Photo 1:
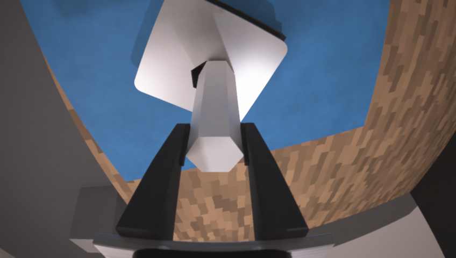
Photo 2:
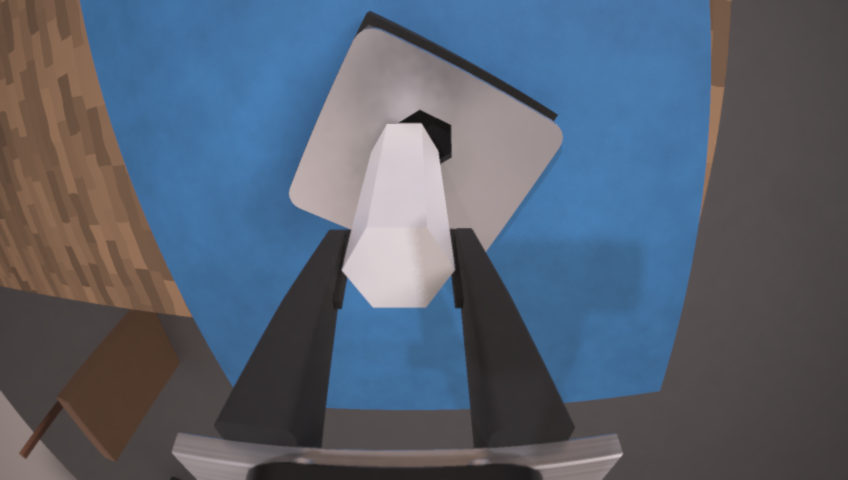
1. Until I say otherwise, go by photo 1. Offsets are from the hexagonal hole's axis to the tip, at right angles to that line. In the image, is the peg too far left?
No
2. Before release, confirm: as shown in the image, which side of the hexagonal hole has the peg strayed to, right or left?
Right
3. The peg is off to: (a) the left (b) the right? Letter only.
b
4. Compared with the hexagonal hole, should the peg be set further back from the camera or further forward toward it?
Further back
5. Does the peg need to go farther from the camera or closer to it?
Farther from the camera, by 4.7 mm.
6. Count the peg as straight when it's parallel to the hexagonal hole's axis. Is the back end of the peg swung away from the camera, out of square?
Yes
